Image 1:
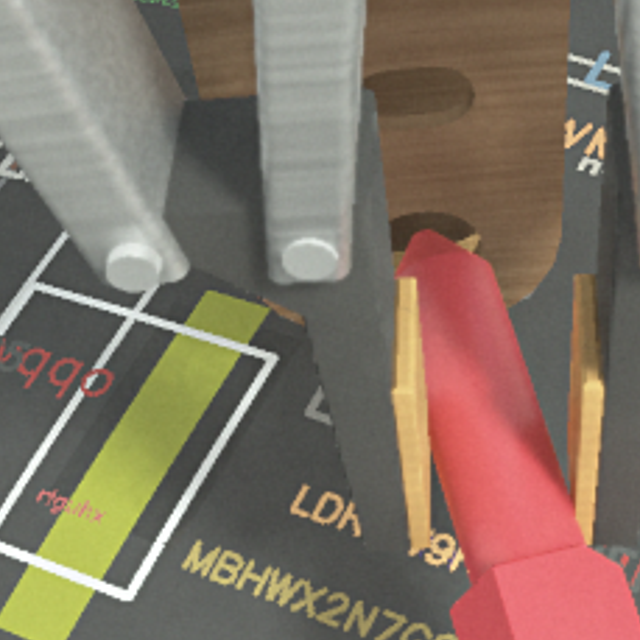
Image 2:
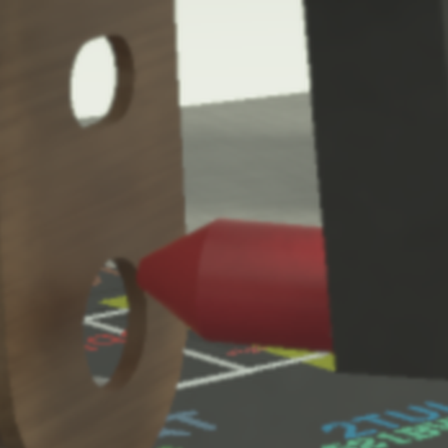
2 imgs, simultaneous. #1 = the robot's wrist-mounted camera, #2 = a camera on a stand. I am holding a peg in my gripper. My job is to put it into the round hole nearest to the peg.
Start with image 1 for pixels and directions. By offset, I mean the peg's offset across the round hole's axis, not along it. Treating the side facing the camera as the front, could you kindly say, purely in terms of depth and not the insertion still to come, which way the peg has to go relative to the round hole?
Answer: Toward the back

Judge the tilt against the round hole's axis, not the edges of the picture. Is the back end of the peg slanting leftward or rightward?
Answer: It slants rightward.

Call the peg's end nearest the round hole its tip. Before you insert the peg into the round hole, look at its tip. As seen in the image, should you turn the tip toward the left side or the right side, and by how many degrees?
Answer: The right side, 10 degrees

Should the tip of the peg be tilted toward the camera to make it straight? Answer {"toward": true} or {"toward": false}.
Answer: {"toward": false}

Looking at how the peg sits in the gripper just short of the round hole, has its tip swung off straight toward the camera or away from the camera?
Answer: Its tip has swung 5° toward the camera.

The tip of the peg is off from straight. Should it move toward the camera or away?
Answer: away
